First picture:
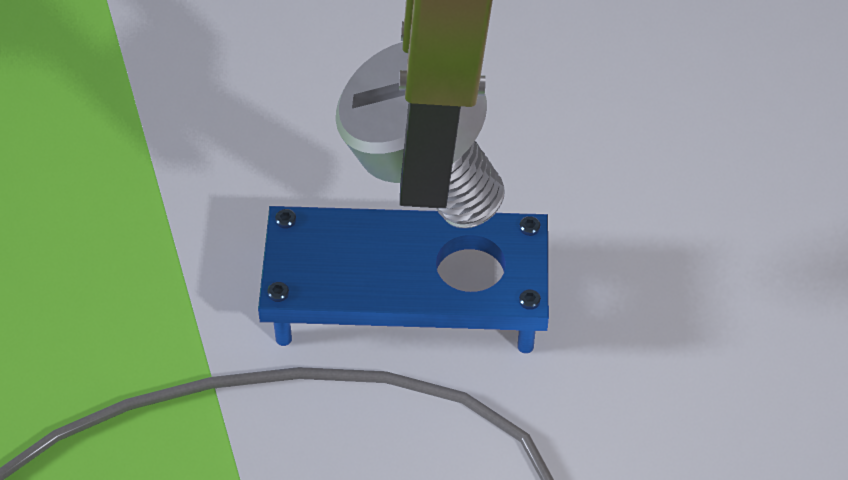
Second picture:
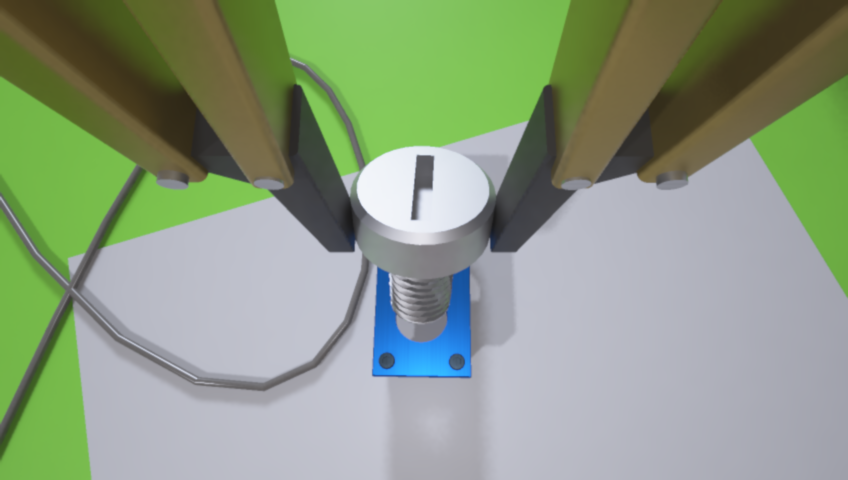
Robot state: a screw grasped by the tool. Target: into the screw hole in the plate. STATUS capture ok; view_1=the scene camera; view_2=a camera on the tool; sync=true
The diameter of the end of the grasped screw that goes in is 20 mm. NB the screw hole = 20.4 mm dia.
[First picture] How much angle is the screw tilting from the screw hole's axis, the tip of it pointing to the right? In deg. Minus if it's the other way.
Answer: 24.9
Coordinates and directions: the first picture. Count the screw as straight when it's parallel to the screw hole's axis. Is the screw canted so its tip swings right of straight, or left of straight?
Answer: Right
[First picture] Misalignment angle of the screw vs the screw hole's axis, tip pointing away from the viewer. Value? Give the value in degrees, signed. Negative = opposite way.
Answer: -0.8
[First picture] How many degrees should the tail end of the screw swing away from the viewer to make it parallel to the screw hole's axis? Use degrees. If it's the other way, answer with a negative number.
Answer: -0.8
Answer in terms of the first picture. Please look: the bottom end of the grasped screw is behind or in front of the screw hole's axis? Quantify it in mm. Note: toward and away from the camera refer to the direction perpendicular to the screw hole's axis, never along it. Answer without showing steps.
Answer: 0.0 mm
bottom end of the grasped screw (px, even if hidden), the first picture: (473, 200)
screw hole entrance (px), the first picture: (470, 263)
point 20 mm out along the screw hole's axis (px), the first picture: (472, 222)
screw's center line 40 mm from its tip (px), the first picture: (413, 113)
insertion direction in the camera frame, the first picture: [0.00, 0.59, 0.81]
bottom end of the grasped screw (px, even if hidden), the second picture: (420, 300)
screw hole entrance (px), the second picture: (421, 315)
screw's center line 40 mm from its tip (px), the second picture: (422, 213)
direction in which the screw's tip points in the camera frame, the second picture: [-0.02, 0.69, 0.73]
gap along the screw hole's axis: 30.1 mm
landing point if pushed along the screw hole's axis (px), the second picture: (421, 316)
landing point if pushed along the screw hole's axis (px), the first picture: (471, 262)
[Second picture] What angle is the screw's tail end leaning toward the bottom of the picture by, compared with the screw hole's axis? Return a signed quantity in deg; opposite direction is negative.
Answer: -24.9
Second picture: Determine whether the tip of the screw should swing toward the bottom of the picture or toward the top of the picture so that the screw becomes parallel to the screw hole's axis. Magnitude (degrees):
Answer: up, 24.9°
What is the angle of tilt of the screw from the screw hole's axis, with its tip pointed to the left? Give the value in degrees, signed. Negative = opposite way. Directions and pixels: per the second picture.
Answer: 1.4
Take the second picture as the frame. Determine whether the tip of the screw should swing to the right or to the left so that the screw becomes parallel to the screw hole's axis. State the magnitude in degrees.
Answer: right, 1.4°
